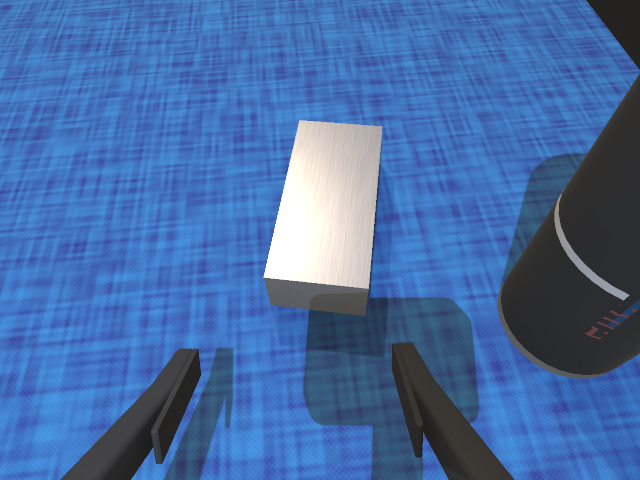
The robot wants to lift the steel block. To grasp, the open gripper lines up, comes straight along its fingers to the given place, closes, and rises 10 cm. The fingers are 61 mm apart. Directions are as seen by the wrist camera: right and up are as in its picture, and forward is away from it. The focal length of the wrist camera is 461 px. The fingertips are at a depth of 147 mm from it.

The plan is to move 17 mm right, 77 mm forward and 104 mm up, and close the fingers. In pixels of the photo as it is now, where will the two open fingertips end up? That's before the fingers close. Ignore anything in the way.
(275, 104) and (401, 100)

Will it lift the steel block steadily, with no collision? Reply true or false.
false

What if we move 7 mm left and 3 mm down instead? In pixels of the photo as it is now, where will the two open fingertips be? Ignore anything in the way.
(177, 369) and (369, 364)

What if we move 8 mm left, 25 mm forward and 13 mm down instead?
(195, 379) and (359, 375)

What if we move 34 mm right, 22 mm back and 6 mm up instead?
(305, 359) and (531, 353)

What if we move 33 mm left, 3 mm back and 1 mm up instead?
(92, 359) and (287, 354)

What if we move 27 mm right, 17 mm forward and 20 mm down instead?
(288, 405) and (460, 400)
